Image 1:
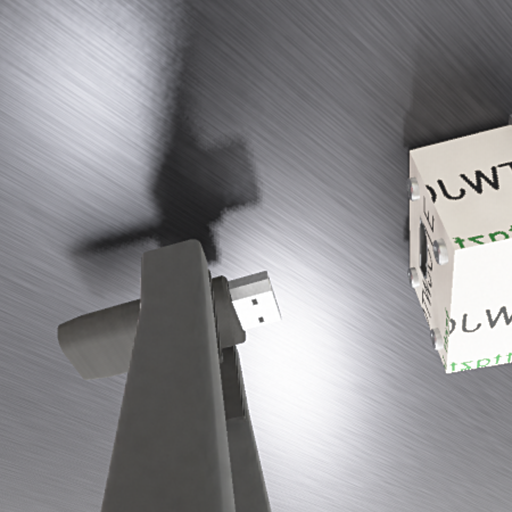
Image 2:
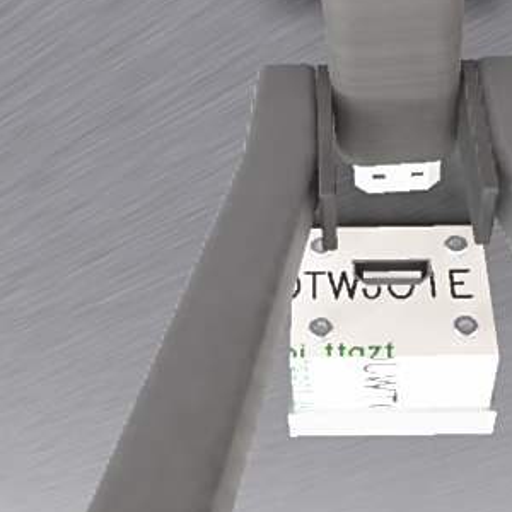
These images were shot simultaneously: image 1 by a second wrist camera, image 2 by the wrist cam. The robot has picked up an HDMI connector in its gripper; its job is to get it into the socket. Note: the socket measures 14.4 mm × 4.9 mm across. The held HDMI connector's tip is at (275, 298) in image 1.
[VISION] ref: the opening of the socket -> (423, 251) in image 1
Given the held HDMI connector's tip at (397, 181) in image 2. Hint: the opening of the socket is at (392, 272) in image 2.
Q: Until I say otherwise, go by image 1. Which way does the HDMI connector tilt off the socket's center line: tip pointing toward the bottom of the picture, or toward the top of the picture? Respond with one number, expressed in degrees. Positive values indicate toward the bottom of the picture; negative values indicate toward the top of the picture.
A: -3

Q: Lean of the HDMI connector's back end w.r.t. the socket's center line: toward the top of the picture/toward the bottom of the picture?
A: Down

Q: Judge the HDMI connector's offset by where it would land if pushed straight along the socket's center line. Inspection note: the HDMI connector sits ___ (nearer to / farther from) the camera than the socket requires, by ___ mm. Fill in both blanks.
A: Nearer to, 2.8 mm

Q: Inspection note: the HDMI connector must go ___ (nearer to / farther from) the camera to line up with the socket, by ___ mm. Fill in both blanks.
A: Farther from, 2.8 mm
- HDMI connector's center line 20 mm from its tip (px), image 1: (189, 321)
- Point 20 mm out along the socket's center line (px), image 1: (328, 272)
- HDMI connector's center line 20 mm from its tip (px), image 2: (395, 98)
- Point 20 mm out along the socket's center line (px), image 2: (394, 207)
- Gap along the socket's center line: 32.4 mm
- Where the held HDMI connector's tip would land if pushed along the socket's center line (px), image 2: (392, 290)
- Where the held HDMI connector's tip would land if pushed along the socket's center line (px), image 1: (429, 266)
